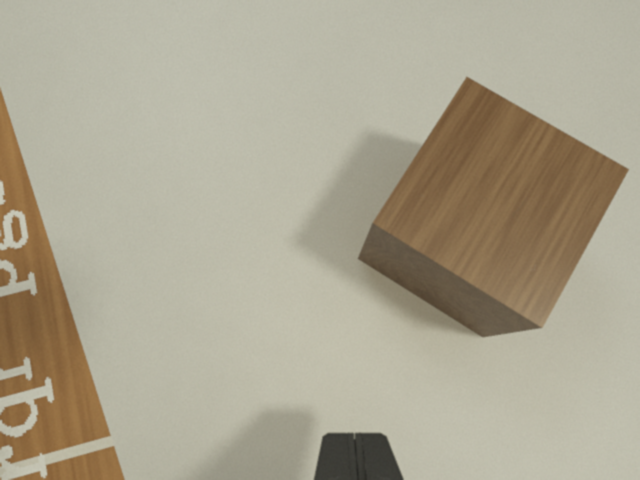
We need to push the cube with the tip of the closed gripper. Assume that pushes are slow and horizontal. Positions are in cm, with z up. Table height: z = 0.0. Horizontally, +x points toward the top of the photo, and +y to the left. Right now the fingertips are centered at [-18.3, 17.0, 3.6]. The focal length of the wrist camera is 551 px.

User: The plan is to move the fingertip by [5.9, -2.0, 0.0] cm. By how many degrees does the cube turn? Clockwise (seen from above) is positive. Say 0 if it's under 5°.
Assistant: 18
